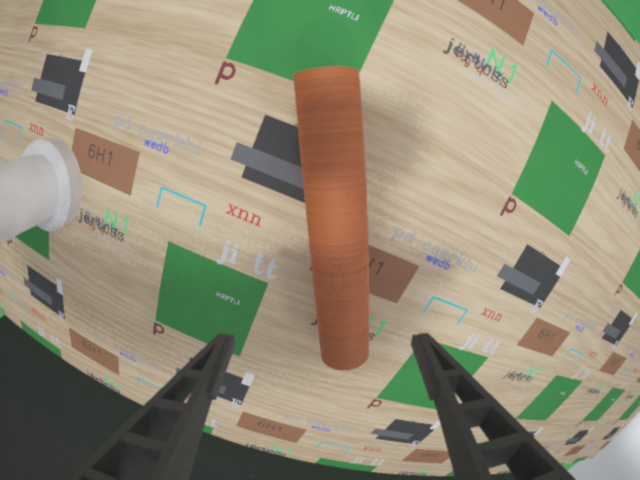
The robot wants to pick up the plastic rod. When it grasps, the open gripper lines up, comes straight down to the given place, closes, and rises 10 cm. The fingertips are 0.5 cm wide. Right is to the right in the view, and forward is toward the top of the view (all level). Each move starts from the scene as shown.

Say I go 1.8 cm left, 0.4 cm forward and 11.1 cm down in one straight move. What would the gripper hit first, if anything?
The plastic rod

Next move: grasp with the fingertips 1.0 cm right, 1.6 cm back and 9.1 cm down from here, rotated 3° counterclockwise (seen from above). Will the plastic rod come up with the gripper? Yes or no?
No

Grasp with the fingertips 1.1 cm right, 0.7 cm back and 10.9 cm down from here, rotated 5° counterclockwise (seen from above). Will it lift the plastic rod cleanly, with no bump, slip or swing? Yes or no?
Yes

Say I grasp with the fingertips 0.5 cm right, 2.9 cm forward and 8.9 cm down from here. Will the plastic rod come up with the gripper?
No

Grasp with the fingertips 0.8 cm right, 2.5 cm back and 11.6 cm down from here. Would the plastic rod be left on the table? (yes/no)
no

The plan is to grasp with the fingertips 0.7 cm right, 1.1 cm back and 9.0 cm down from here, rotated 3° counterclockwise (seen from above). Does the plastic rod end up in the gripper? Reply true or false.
false
